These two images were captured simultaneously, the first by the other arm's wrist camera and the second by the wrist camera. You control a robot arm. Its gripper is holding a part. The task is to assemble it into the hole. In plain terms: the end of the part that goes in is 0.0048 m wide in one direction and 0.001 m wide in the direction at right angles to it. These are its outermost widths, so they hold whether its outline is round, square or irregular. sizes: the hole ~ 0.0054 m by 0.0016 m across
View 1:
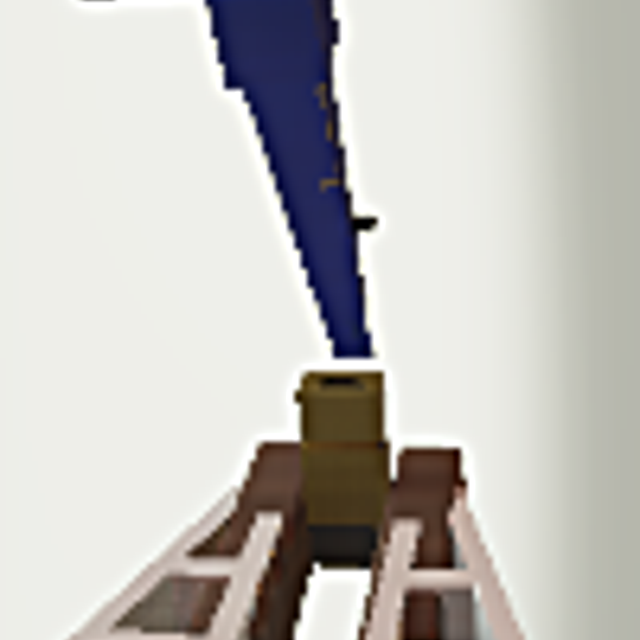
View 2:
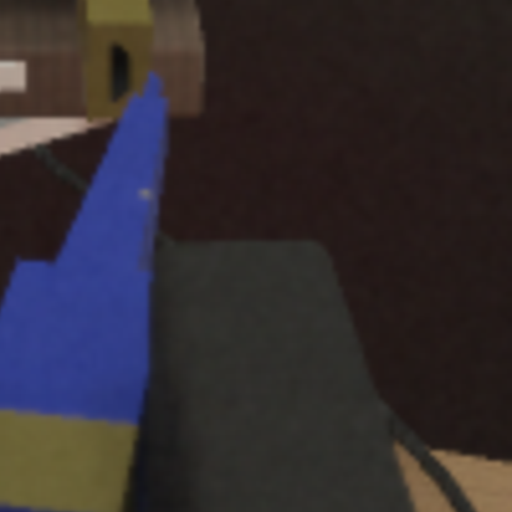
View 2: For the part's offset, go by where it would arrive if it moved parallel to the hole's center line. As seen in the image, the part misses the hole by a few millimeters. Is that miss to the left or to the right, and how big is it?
To the right, 2.6 mm
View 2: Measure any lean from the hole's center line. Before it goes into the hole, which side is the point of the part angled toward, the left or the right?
It's angled toward the right.
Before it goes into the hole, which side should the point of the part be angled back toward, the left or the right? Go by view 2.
It should be angled back toward the left.
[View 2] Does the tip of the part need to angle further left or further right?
Further left
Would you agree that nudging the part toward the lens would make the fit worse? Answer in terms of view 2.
No
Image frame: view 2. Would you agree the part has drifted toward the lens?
No
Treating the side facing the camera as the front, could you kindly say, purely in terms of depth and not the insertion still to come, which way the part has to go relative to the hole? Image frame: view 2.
Toward the front
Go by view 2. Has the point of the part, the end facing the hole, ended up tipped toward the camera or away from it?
Away from it
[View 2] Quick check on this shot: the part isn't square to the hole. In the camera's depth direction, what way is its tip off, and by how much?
Away from the camera, 8°
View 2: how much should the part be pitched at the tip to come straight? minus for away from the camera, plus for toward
+8°
